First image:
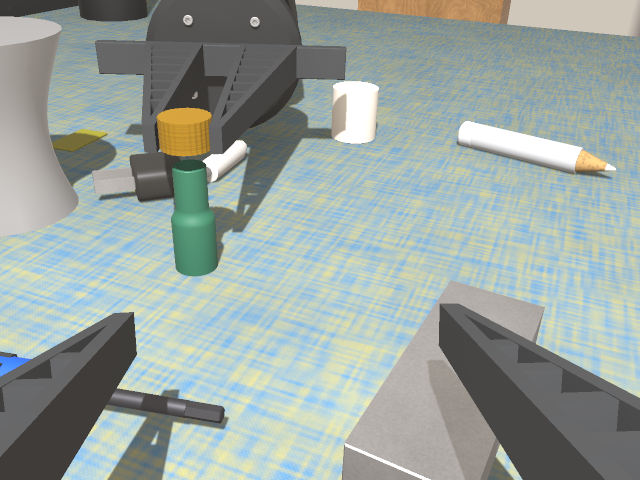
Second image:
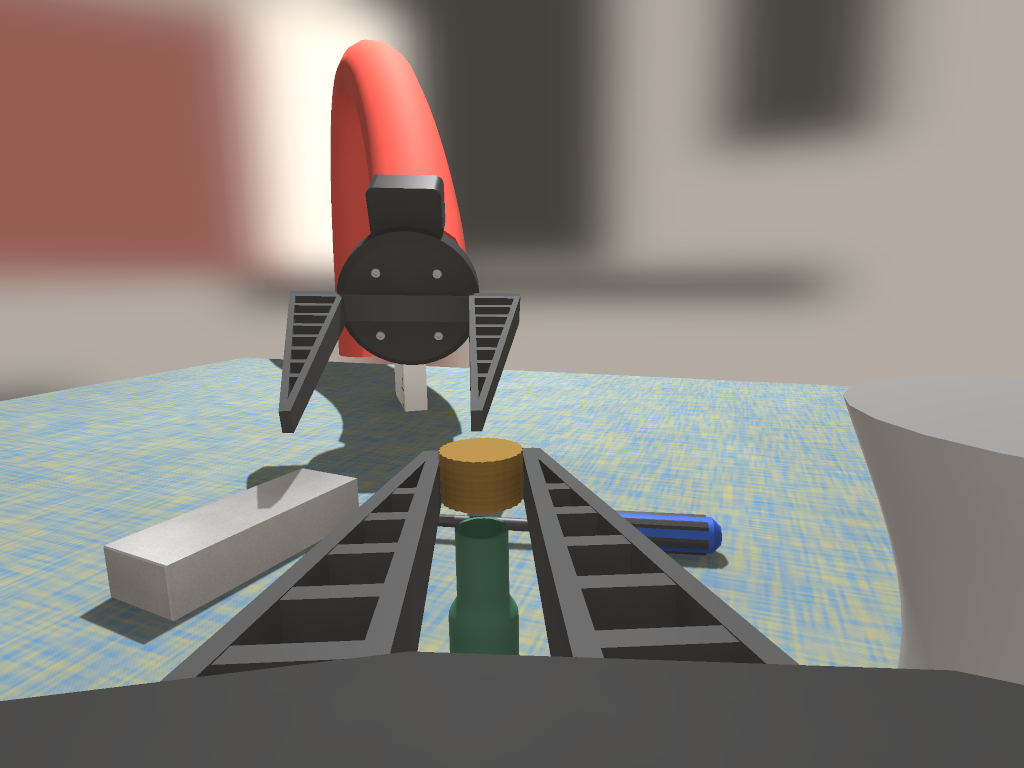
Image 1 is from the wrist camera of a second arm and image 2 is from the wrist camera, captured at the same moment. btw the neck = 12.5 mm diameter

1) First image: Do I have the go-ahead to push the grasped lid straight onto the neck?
Yes. It's lined up and straight, so guide it straight on.
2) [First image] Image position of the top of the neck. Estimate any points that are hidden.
(189, 165)
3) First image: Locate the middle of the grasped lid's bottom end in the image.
(186, 146)
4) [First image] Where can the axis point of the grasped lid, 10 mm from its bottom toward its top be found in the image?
(184, 120)
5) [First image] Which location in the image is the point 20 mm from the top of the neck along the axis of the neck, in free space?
(185, 112)
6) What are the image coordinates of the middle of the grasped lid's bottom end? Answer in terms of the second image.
(482, 497)
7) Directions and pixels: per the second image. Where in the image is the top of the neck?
(481, 527)
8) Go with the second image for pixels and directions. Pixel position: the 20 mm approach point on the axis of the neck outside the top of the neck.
(479, 444)
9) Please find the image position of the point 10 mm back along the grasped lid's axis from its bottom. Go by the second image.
(481, 455)
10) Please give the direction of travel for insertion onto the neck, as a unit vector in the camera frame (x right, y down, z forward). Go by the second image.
[0.01, 0.98, 0.18]
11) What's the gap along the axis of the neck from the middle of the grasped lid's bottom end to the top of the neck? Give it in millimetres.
7.4 mm
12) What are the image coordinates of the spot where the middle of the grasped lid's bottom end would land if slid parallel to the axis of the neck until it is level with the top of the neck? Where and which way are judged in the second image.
(482, 527)
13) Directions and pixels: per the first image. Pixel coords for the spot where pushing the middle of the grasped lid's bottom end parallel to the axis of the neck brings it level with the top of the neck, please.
(188, 165)
